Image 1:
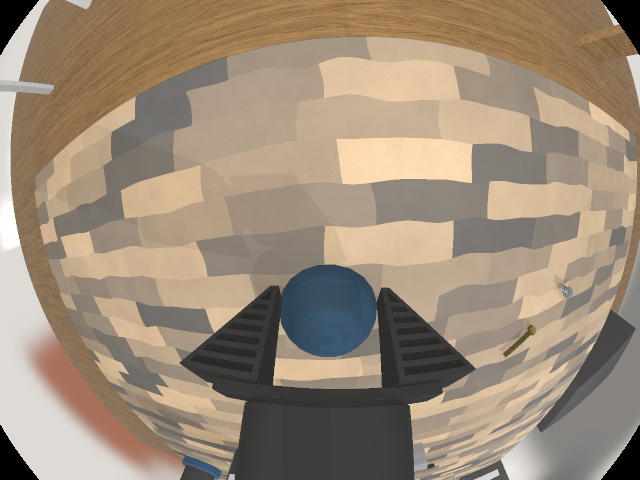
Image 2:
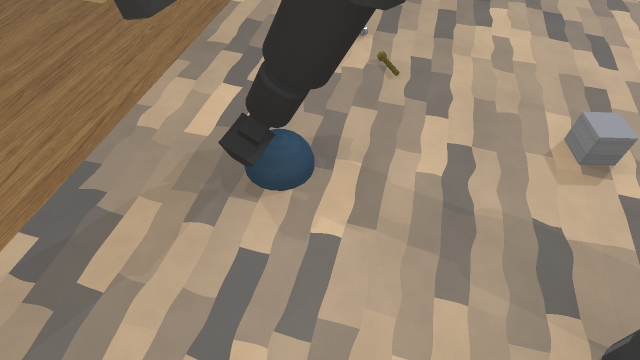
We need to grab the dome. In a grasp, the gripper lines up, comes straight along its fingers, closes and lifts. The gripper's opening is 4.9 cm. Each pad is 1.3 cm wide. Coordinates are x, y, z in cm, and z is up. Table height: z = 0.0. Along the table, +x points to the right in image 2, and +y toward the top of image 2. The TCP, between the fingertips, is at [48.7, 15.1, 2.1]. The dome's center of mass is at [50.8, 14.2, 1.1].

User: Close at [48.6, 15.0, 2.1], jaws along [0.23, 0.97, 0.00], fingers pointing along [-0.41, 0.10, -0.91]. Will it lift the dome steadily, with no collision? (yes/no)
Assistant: no
